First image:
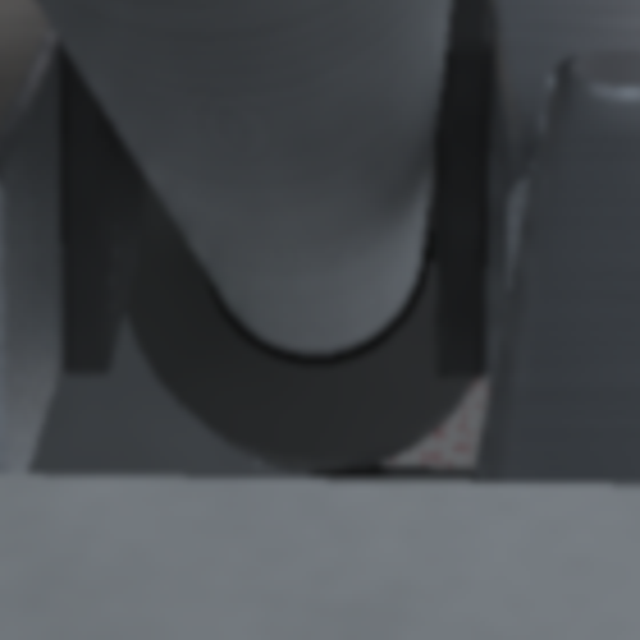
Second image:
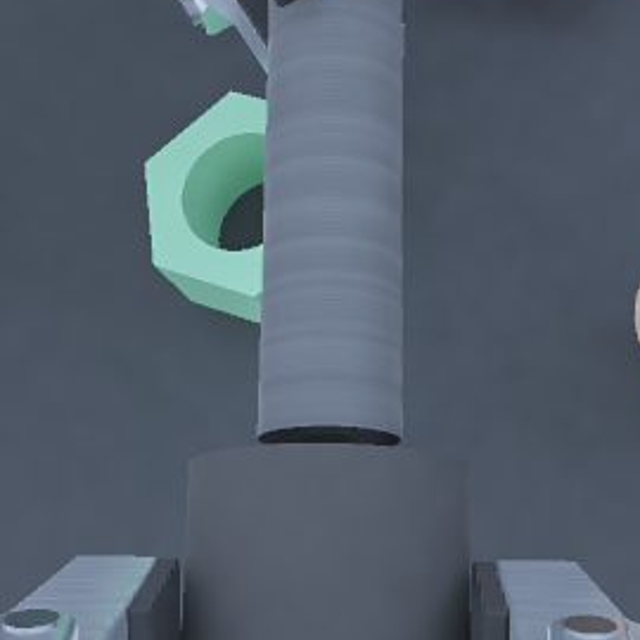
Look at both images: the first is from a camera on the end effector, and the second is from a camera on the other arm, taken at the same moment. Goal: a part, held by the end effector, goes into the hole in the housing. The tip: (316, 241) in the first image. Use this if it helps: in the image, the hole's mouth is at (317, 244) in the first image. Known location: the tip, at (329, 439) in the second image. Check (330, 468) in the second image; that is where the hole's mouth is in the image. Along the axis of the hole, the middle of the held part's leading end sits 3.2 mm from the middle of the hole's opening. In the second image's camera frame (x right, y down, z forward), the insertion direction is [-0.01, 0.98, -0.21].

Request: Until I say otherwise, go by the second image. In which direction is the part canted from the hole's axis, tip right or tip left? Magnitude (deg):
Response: 0°
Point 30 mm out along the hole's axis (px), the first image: (305, 185)
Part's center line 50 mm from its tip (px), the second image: (335, 38)
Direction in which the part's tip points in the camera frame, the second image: [0.00, 0.98, -0.22]
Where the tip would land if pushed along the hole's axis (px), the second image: (328, 468)
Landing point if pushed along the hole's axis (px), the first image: (317, 246)
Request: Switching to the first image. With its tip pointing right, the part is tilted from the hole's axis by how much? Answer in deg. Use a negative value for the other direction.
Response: 0
